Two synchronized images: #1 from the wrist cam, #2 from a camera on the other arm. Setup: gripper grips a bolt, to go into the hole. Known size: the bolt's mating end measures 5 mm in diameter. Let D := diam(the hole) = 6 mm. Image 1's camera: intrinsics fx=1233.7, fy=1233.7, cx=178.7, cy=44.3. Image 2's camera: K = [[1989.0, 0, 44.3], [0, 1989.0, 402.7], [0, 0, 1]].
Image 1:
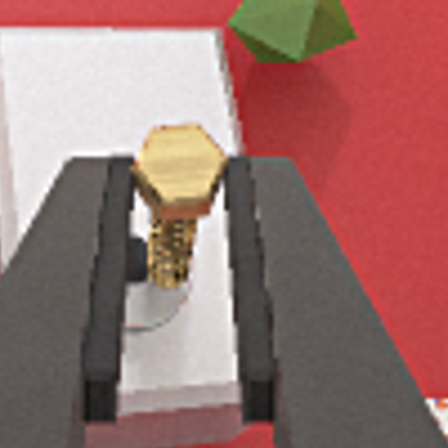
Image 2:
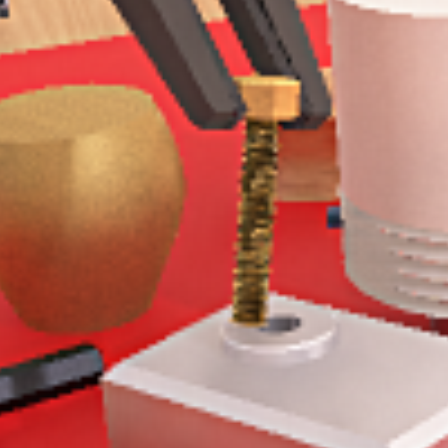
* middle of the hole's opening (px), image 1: (130, 259)
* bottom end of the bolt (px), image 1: (168, 268)
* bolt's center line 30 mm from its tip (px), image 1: (179, 171)
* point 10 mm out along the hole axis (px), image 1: (152, 227)
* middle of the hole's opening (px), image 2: (279, 324)
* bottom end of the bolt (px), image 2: (248, 322)
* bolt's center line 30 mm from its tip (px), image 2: (264, 95)
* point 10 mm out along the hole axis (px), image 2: (273, 254)
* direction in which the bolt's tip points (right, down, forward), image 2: [-0.04, 0.96, 0.26]
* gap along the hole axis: 1.3 mm
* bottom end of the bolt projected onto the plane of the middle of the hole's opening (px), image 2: (249, 331)
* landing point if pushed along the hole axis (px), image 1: (165, 272)

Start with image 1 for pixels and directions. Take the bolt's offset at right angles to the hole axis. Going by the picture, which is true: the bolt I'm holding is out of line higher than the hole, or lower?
lower

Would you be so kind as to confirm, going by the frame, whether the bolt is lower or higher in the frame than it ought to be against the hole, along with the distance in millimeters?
Lower, 1.2 mm

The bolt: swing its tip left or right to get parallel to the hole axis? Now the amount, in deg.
left, 14 degrees

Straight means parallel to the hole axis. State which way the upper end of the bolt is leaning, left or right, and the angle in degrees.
Left, 14 degrees
